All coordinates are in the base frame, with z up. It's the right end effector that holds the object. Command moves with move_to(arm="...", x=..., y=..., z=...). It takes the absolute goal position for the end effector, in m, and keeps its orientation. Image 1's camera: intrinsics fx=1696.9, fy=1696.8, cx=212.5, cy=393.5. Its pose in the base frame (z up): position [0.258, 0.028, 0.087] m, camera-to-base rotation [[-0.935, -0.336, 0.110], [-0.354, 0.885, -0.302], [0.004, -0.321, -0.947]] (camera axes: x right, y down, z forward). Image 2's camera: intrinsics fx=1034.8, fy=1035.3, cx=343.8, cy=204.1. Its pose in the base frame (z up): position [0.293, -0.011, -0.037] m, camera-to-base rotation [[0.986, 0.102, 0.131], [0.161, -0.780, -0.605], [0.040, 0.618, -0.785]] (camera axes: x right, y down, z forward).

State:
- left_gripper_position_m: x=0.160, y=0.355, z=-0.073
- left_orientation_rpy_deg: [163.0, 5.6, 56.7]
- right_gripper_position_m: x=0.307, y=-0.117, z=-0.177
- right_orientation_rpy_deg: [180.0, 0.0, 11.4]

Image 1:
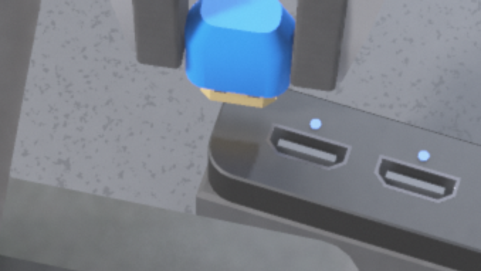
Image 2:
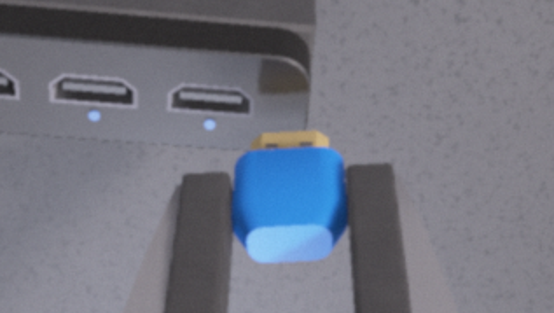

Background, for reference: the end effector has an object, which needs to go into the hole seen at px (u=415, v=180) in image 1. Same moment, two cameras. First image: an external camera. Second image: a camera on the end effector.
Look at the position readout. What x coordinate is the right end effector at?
0.307

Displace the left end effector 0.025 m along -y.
move_to(arm="left", x=0.160, y=0.330, z=-0.073)

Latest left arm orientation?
[163.0, 5.6, 56.7]

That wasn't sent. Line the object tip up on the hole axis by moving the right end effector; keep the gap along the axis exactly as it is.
move_to(arm="right", x=0.271, y=-0.115, z=-0.177)
